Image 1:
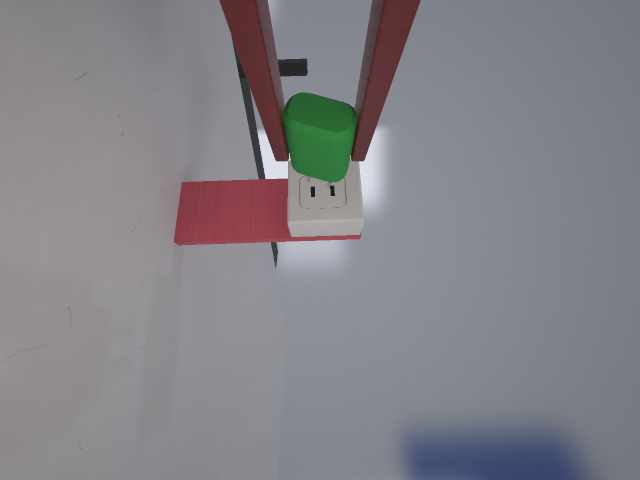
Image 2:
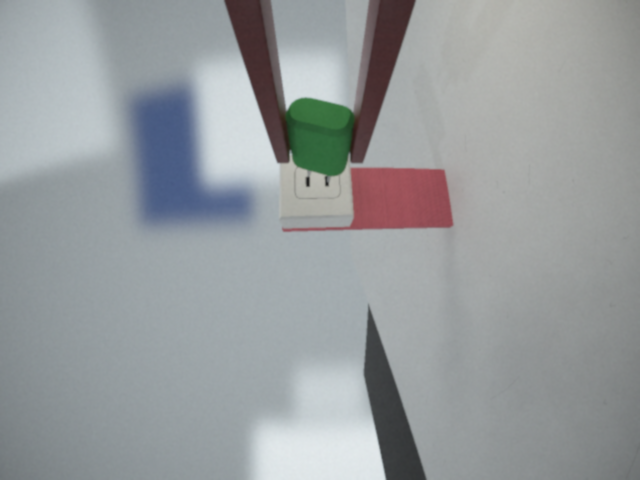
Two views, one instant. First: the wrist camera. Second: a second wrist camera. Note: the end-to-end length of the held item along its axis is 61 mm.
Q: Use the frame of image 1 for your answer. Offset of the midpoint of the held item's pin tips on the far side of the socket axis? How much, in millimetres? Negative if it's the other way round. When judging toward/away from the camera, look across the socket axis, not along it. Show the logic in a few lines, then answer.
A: Image 1: tip at (320, 180), socket at (322, 191)
Image 2: tip at (319, 175), socket at (317, 181)
Let g be the gap along the axis, d the offset away from image 1's camera, and s the offset to the right in image 1
s ≈ -1.6 mm
In image 1 it looks 6.5 mm out along the axis: 0.47 g + 0.88 d + 0.01 s = 6.5
In image 2 it looks 3.9 mm out along the axis: 0.39 g - 0.92 d - 0.01 s = 3.9
Solving: g = 12.1 mm, d = 0.9 mm
Final answer: +0.9
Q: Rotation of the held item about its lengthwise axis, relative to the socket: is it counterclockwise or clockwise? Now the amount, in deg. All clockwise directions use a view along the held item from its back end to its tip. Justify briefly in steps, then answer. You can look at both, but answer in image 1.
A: Across its tip, its midline runs from (308, 177) to (331, 183)
Matched to the socket, that would run from (308, 180) to (331, 180)
So it's rolled about 20° clockwise
Final answer: clockwise, 20°
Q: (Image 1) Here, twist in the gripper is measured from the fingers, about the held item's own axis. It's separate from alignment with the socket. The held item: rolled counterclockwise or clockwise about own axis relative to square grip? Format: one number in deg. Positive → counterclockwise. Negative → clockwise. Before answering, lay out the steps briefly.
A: Across its tip, its midline runs from (308, 177) to (331, 183)
Square in the fingers, that would run from (308, 180) to (331, 180)
So it's rolled about 18° clockwise
Final answer: -18
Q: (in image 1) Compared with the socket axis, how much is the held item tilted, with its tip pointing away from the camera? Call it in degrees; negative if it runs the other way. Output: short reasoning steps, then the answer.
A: Tip at (320, 180)
50 mm back along its center line: (320, 128)
If it were straight, that would be at (318, 122)
The difference has a component of 5.9 px toward the camera
At about 1.84 px/mm, that's 5.9 / 1.84 = 3.2 mm
Its back end leans asin(3.2 / 50) = 4° that way, so its tip points away from the camera
Final answer: +4
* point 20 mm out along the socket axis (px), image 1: (322, 174)
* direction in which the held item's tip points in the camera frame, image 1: [0.00, 0.26, 0.97]
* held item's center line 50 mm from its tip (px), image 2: (319, 126)
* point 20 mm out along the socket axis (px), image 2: (317, 168)
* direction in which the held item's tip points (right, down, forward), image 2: [0.00, 0.26, 0.97]
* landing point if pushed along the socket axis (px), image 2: (319, 182)
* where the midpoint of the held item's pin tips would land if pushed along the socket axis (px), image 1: (320, 190)
